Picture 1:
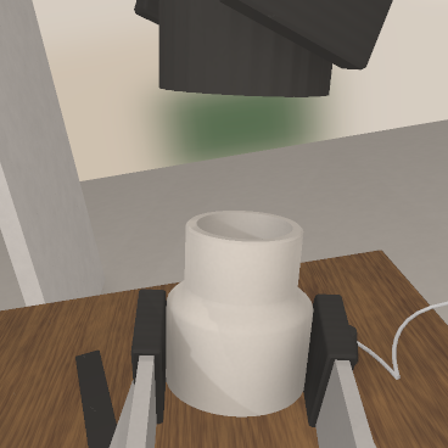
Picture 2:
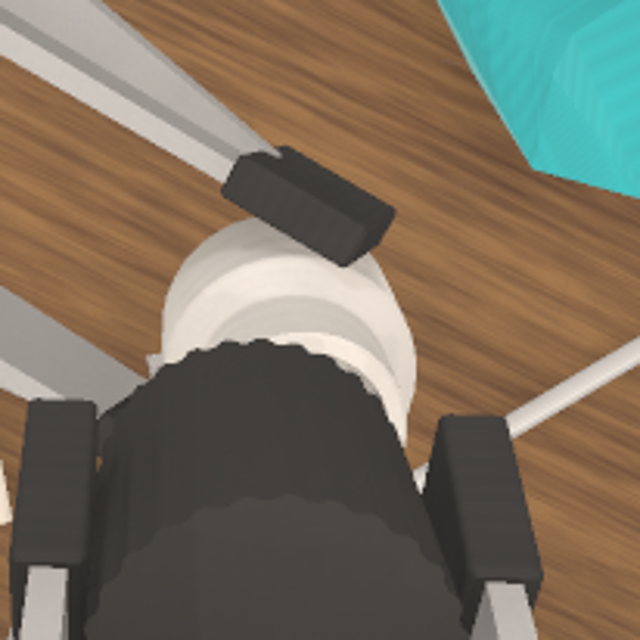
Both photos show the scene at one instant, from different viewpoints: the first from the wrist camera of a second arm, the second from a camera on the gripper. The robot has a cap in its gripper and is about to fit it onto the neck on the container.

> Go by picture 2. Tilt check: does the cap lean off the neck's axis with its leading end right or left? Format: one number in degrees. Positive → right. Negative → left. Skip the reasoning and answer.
0.0
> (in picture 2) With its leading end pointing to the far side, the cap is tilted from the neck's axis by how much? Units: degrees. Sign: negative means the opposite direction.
0.0
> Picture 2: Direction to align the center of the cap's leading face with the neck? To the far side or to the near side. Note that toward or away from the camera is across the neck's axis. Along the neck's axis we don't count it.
far side
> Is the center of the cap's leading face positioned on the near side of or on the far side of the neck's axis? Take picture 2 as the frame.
near side
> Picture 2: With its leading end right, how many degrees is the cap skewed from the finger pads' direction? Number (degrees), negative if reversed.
0.0
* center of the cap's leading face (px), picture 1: (243, 90)
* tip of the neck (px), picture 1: (244, 224)
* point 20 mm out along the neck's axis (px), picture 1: (251, 121)
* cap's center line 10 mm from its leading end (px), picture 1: (247, 25)
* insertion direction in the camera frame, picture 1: [-0.04, 0.92, 0.38]
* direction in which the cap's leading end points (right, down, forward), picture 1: [-0.04, 0.92, 0.38]
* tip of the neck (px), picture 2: (301, 433)
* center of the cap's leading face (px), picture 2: (251, 482)
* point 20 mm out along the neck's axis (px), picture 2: (319, 516)
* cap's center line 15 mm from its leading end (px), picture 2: (261, 560)
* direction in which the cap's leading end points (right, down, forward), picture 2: [-0.01, -0.38, 0.92]
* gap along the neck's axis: 25.7 mm
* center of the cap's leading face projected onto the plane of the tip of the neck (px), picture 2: (237, 379)
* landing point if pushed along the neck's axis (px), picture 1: (234, 238)
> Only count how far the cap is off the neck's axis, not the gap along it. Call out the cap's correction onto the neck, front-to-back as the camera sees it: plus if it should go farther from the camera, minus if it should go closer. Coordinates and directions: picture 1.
+9.5 mm
